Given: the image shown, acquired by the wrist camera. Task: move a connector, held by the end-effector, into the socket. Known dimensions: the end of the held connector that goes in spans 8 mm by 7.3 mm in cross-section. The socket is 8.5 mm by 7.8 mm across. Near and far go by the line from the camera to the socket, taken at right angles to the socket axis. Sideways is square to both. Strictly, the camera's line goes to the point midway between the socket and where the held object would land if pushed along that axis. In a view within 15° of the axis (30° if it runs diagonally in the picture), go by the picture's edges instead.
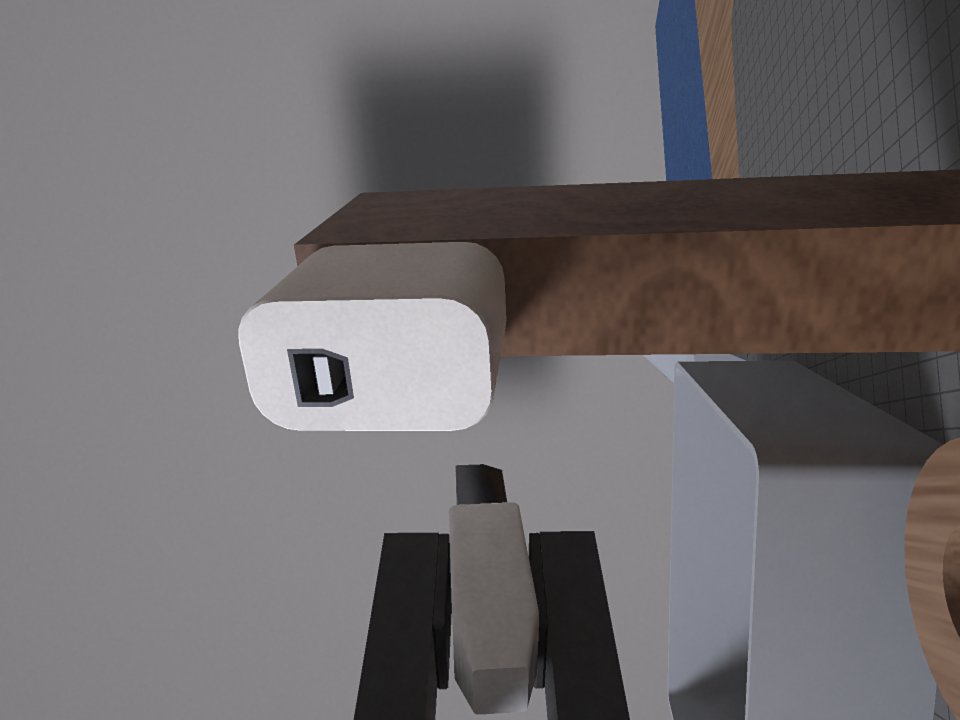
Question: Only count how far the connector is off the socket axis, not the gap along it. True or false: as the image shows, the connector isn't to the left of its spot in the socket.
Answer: True
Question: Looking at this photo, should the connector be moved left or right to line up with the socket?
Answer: It should be moved left.
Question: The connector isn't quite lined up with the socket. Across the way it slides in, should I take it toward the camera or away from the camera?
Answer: toward
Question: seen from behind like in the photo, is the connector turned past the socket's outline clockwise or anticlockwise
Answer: clockwise
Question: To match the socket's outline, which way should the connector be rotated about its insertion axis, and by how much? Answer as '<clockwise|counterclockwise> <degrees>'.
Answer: counterclockwise 2.7
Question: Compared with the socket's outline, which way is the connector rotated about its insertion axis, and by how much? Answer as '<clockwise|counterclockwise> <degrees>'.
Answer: clockwise 2.7
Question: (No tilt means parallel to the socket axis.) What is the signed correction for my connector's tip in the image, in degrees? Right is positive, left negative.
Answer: 8.6°
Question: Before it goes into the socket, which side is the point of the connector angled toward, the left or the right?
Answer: It's angled toward the left.
